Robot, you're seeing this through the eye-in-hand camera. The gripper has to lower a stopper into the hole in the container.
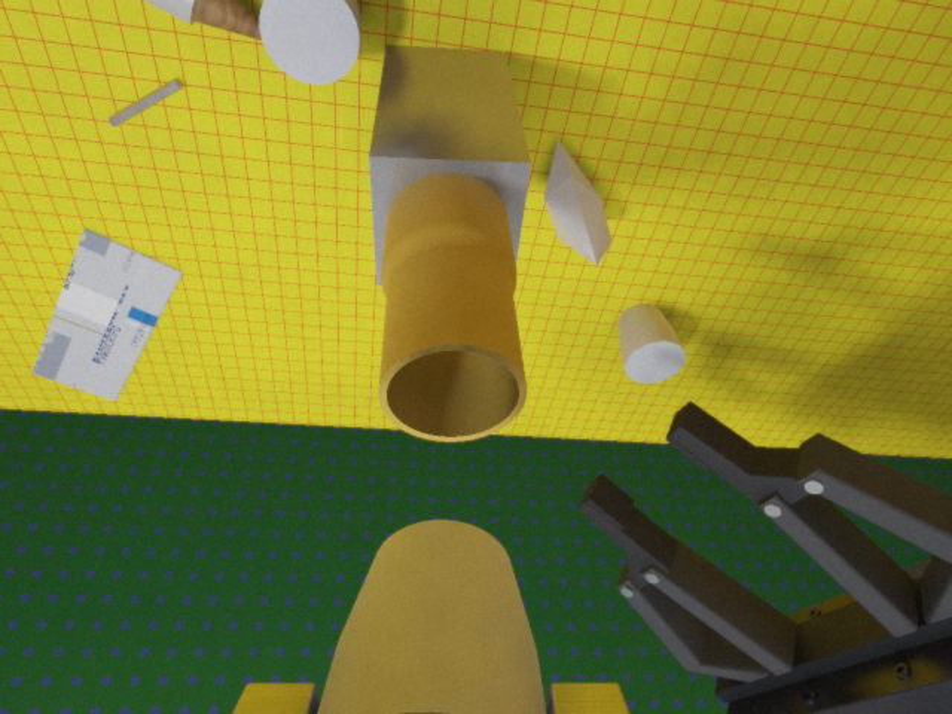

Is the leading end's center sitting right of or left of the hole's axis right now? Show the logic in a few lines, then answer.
Leading end at (442, 572), hole at (453, 397)
Gap along the axis ≈ 43.8 mm
Pushed straight in, it lands at (440, 383)
Its miss has a component of 12.5 px left
Scale that way ≈ 4.41 px/mm
Offset = 12.5 / 4.41 = 2.8 mm
Answer: Left

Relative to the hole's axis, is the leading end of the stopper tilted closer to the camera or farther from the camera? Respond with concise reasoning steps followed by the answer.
If it were straight, the stopper would be seen about 65° from end-on
It's seen about 47° from end-on
Its tail end leans 65 - 47 = 18° closer to the camera, so its leading end points farther from the camera
Answer: Farther

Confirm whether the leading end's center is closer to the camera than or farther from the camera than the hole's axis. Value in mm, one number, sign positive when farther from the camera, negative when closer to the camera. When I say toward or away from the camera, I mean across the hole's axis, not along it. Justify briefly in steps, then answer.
Leading end at (442, 572), hole at (453, 397)
Gap along the axis ≈ 43.8 mm
Pushed straight in, it lands at (440, 383)
Its miss has a component of 13.9 px closer to the camera
Scale that way ≈ 2.9 px/mm
Offset = 13.9 / 2.9 = 4.8 mm
Answer: -4.8

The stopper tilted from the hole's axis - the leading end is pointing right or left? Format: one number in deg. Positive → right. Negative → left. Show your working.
Leading end at (442, 572)
20 mm back along its center line: (435, 680)
If it were straight, that would be at (444, 700)
The difference has a component of 7.4 px left
At about 6.82 px/mm, that's 7.4 / 6.82 = 1.1 mm
Its tail end leans asin(1.1 / 20) = 3° that way, so its leading end points right
Answer: 3
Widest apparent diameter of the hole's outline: 132 px
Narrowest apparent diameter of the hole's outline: 86 px
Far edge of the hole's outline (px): (453, 437)
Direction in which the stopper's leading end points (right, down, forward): [0.00, -0.46, 0.89]
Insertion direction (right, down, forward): [-0.05, -0.72, 0.70]
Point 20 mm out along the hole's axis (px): (455, 470)
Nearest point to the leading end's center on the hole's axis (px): (459, 583)
